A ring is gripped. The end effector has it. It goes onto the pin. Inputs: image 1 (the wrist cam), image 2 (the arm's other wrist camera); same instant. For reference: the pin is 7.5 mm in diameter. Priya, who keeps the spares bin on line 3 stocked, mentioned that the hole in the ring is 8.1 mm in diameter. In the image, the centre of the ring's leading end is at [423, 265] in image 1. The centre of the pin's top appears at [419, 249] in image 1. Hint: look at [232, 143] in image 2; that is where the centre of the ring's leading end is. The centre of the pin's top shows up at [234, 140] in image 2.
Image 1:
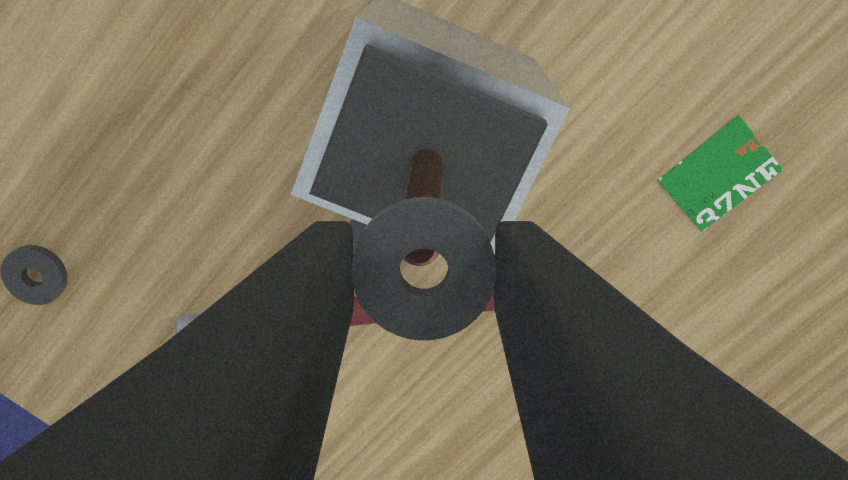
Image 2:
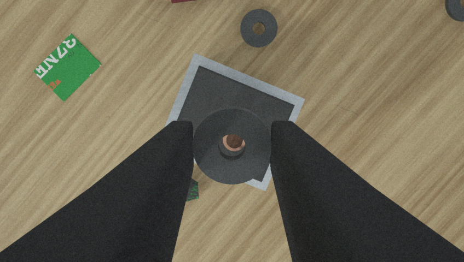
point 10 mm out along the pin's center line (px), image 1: [417, 272]
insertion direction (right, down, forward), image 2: [-0.03, -0.12, 0.99]
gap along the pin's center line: 7.1 mm
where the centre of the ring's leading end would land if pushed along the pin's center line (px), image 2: [231, 140]
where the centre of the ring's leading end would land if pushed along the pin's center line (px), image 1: [425, 248]
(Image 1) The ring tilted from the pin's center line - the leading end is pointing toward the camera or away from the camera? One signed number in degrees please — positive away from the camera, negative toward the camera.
8
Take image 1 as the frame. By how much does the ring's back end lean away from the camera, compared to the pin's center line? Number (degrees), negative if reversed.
-8
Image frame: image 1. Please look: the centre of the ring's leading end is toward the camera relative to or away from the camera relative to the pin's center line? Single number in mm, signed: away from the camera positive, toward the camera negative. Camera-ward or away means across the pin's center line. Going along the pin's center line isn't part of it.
-0.1
